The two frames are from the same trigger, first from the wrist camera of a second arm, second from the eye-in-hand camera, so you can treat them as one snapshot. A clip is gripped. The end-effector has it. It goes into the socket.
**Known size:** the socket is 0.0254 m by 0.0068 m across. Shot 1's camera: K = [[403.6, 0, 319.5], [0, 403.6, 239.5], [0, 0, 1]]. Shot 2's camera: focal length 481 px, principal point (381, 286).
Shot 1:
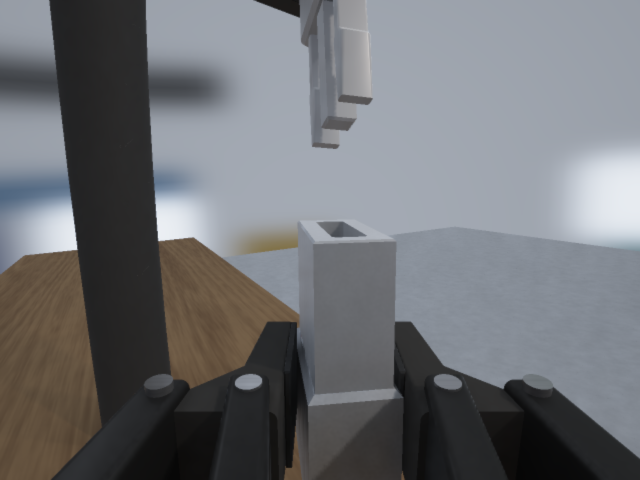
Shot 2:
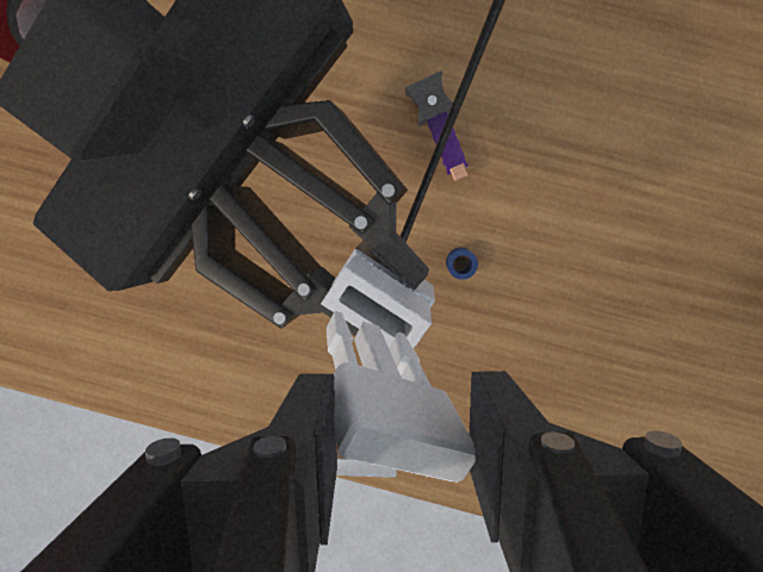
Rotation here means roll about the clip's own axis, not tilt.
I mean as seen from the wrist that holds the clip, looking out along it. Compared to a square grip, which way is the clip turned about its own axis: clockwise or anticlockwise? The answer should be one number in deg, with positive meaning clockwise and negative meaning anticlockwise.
27
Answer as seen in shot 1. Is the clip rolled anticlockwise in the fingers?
yes
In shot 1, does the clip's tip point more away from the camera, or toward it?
toward
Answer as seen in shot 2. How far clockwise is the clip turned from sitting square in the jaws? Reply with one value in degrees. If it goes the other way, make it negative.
27
